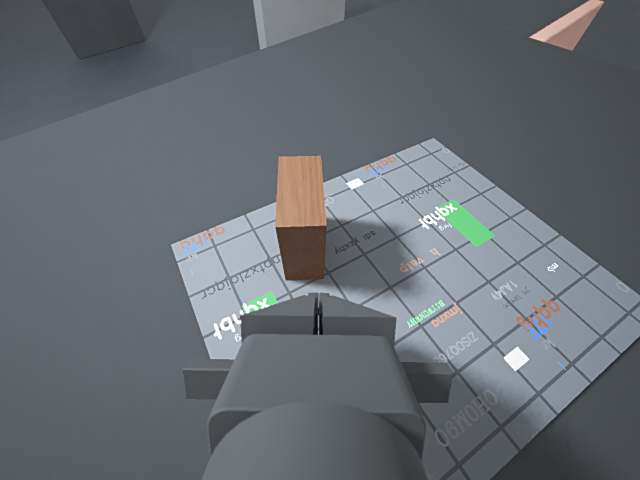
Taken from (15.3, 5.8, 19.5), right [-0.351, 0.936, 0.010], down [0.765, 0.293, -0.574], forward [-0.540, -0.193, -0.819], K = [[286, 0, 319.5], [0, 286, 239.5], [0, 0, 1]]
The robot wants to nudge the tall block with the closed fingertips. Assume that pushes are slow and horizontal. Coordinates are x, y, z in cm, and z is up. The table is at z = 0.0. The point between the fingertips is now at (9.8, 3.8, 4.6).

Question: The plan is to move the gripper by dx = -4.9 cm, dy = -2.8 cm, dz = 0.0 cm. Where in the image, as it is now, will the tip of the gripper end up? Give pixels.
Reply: (304, 227)

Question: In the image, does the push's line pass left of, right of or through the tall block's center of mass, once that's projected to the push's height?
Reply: Through it

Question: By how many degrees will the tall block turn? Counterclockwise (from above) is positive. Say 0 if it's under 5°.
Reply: 0

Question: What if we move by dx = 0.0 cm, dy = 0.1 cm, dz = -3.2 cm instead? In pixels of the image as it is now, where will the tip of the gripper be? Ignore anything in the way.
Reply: (320, 328)

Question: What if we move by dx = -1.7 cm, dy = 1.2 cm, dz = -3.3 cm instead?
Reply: (344, 310)

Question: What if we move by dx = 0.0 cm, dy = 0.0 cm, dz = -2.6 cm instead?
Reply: (318, 324)

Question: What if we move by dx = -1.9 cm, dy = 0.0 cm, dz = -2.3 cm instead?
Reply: (328, 295)

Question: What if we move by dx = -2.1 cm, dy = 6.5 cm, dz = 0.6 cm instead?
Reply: (447, 311)

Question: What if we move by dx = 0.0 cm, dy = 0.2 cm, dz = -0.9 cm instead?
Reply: (321, 316)
